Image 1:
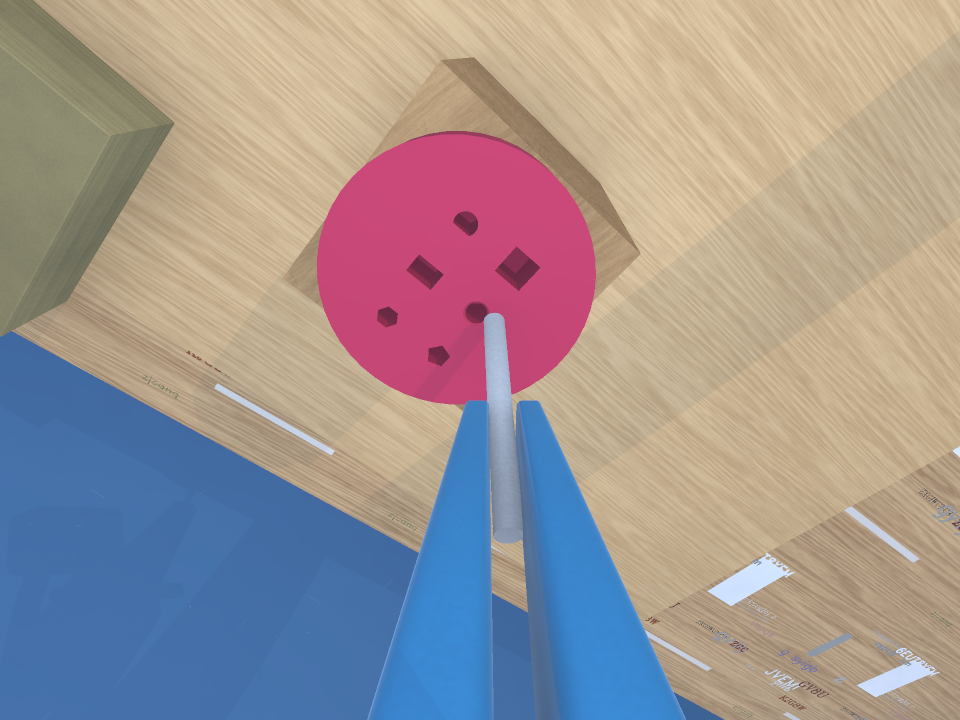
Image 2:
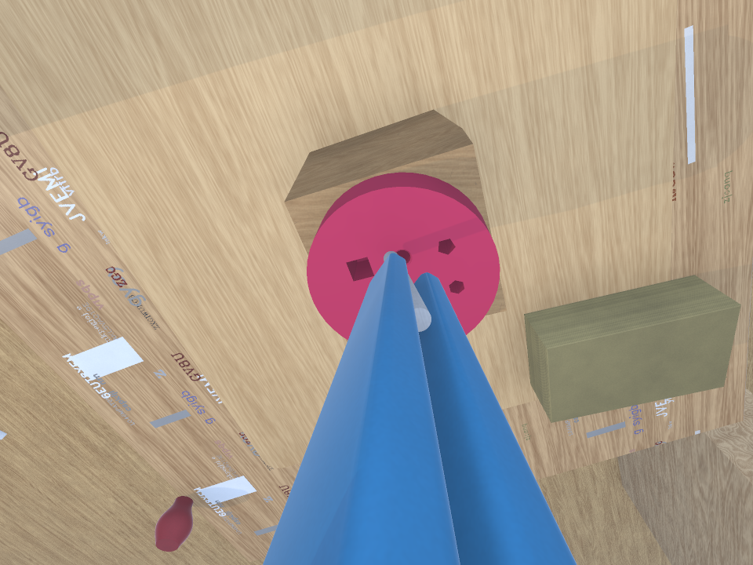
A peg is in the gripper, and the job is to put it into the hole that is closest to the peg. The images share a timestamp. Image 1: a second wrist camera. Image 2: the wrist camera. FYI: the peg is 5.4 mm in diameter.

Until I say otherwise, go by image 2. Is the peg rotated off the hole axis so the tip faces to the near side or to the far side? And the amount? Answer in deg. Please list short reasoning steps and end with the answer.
Tip at (391, 258)
50 mm back along its center line: (411, 303)
If it were straight, that would be at (386, 349)
The difference has a component of 41.6 px to the near side
At about 3.35 px/mm, that's 41.6 / 3.35 = 12.4 mm
Its back end leans asin(12.4 / 50) = 14° that way, so its tip points to the far side
Answer: far side, 14°

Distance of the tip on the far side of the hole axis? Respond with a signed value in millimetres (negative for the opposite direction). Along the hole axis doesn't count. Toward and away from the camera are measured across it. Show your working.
Image 2: tip at (391, 258), hole at (402, 258)
Image 1: tip at (494, 321), hole at (476, 314)
Let g be the gap along the axis, d the offset away from image 2's camera, and s the offset to the right in image 2
s ≈ -4.0 mm
In image 2 it looks 0.1 mm out along the axis: 0.45 g + 0.89 d + 0.03 s = 0.1
In image 1 it looks 1.6 mm out along the axis: 0.36 g - 0.78 d + 0.52 s = 1.6
Solving: g = 5.1 mm, d = -2.3 mm
Answer: -2.3

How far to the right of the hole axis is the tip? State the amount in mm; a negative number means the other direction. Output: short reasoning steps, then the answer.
Tip at (391, 258), hole at (402, 258)
Gap along the axis ≈ 5.2 mm
Pushed straight in, it lands at (391, 252)
Its miss has a component of 11.0 px left
Scale that way ≈ 2.74 px/mm
Offset = 11.0 / 2.74 = 4.0 mm
Answer: -4.0

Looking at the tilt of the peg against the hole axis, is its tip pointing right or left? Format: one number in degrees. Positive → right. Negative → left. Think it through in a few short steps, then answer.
Tip at (391, 258)
50 mm back along its center line: (411, 303)
If it were straight, that would be at (386, 349)
The difference has a component of 23.7 px right
At about 4.13 px/mm, that's 23.7 / 4.13 = 5.7 mm
Its back end leans asin(5.7 / 50) = 7° that way, so its tip points left
Answer: -7

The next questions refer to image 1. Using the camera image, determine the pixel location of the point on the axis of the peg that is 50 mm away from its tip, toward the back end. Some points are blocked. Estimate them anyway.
(505, 482)

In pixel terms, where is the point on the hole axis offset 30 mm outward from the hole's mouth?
(474, 363)

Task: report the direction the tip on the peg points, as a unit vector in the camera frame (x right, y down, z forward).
[-0.03, -0.67, 0.74]

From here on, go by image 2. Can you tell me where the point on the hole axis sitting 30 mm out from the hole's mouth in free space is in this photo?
(402, 302)

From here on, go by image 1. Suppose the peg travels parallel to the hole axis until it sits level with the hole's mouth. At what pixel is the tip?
(493, 314)
